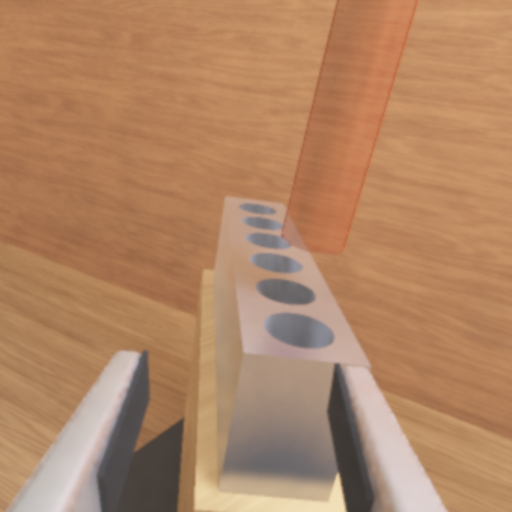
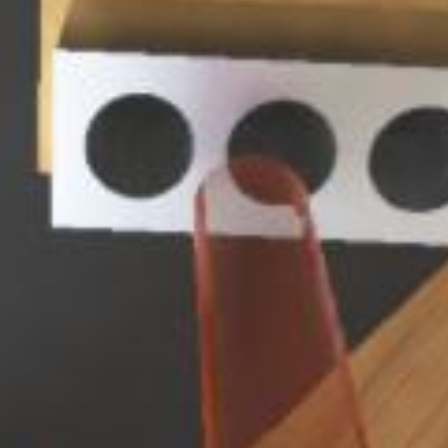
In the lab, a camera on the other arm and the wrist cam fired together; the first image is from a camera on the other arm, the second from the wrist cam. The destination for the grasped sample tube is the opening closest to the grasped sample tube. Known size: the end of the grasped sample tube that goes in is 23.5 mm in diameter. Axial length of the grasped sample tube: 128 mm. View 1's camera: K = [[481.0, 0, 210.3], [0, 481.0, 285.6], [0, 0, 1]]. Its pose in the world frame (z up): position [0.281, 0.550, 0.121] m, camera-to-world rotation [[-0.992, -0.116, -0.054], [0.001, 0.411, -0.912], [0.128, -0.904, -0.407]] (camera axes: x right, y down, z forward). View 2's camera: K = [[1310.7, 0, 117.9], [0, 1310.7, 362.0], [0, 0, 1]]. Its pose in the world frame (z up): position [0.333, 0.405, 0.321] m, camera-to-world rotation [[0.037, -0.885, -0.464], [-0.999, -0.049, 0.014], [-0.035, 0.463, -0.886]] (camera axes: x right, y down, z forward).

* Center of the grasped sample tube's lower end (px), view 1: [311, 243]
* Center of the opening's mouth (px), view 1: [285, 291]
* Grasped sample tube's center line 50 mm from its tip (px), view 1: [350, 99]
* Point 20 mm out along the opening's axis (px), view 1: [295, 244]
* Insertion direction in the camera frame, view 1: [-0.13, 0.90, 0.41]
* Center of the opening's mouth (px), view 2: [281, 153]
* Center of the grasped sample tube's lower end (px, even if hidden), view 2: [250, 207]
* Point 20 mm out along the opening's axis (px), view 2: [288, 185]
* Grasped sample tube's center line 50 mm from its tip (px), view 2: [267, 322]
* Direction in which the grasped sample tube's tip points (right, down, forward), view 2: [0.03, -0.50, 0.87]
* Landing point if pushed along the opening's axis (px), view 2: [244, 169]
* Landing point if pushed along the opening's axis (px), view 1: [298, 300]

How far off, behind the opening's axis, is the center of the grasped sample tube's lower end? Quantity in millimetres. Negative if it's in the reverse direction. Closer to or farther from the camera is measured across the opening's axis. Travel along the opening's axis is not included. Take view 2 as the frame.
1.8

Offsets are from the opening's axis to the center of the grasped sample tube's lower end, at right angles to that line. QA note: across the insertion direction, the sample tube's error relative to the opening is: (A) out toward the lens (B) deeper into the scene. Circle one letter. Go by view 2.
B

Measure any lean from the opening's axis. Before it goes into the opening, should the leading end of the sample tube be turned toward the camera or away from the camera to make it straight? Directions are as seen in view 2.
away

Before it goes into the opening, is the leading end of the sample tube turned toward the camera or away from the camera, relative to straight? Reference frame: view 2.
toward

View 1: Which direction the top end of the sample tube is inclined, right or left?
It is inclined to the right.

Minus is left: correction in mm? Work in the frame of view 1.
-5.7 mm

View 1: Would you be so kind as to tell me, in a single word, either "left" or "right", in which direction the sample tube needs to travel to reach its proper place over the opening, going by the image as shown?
left
